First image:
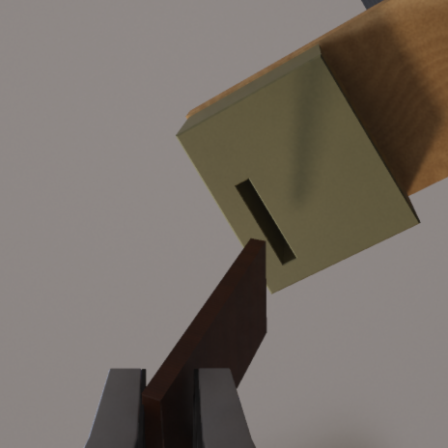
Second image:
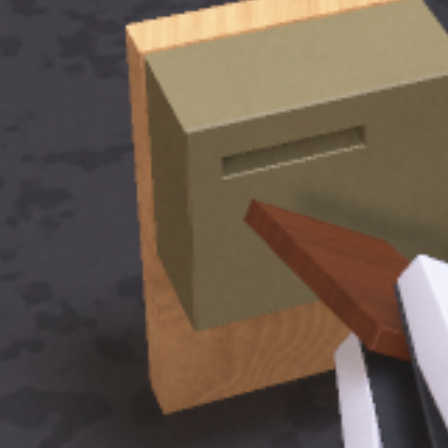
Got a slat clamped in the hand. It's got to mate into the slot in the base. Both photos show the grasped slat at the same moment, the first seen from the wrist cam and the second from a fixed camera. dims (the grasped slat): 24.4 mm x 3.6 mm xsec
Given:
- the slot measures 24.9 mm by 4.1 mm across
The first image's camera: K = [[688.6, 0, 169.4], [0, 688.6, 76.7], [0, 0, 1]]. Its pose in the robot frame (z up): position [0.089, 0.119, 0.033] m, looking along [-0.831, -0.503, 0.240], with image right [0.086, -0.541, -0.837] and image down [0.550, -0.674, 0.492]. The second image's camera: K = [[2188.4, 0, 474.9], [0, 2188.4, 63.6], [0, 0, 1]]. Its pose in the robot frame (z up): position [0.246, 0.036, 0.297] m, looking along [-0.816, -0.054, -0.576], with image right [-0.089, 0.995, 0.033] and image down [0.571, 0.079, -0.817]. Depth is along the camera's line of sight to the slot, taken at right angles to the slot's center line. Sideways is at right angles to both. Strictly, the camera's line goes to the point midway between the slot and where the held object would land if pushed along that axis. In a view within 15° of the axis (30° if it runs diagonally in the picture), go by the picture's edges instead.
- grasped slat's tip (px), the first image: (259, 285)
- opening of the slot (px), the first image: (266, 222)
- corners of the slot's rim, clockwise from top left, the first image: (235, 185), (248, 178), (296, 258), (283, 264)
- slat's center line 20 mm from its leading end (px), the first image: (227, 337)
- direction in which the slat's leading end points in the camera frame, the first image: [0.44, -0.28, 0.85]
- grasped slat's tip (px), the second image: (315, 230)
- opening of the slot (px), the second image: (294, 151)
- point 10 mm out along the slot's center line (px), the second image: (314, 186)
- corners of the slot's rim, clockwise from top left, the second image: (222, 158), (363, 126), (363, 145), (223, 178)
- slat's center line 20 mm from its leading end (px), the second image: (362, 274)
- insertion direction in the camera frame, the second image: [-0.40, -0.54, 0.74]
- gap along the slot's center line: 24 mm
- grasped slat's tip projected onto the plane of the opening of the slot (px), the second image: (264, 141)
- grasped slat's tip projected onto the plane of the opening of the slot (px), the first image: (264, 244)
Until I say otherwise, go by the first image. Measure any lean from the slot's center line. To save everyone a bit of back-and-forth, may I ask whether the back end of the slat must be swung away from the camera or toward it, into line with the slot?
Toward
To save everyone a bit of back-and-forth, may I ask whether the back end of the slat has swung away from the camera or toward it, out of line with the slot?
Away
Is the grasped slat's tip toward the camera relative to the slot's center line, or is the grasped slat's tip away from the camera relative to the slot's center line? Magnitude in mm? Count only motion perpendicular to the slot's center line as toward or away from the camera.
6 mm away
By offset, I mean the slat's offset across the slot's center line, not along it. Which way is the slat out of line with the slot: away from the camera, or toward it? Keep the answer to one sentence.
It is out of line away from the camera.
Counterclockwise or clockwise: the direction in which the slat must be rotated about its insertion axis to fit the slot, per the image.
counterclockwise
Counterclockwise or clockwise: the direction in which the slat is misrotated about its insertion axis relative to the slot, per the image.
clockwise
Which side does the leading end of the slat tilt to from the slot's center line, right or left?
right
